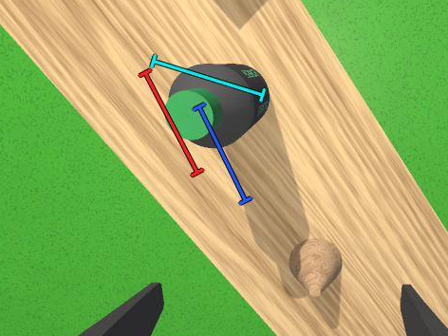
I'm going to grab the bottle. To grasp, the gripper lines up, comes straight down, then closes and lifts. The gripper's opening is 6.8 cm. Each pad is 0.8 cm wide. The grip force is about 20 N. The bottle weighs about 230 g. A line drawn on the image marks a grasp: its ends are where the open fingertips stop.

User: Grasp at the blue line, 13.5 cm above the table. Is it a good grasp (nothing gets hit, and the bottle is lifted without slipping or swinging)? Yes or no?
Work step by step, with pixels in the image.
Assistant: Open fingertips: [199, 106] and [245, 200]
Way in: a finger hits the bottle at [181, 113].
Answer: No
